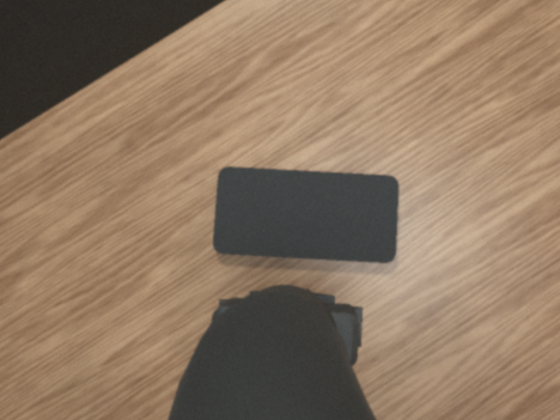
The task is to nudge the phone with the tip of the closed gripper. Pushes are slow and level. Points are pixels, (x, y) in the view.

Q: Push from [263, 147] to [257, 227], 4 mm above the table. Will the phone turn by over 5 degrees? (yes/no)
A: yes
